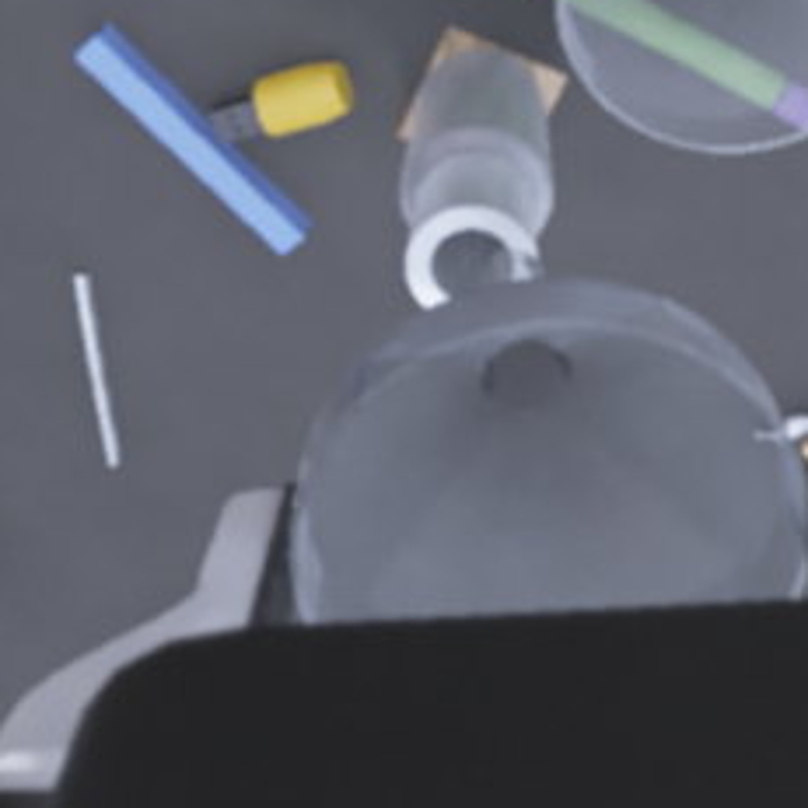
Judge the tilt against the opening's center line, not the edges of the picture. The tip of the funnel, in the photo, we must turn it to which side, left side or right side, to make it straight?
right
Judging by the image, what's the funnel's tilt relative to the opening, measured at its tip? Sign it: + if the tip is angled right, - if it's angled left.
-3°
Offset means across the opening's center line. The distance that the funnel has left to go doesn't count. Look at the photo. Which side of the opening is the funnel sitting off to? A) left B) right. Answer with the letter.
B
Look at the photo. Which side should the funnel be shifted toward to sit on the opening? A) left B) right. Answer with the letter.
A
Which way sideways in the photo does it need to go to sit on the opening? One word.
left
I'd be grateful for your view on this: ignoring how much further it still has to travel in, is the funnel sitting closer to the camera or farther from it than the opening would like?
closer
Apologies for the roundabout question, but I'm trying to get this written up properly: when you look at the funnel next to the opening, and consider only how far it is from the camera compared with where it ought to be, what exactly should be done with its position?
Move it farther from the camera
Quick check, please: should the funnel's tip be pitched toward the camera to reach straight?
Yes
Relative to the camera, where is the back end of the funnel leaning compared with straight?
Toward the camera
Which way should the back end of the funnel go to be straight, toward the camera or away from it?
Away from the camera, by 4°.
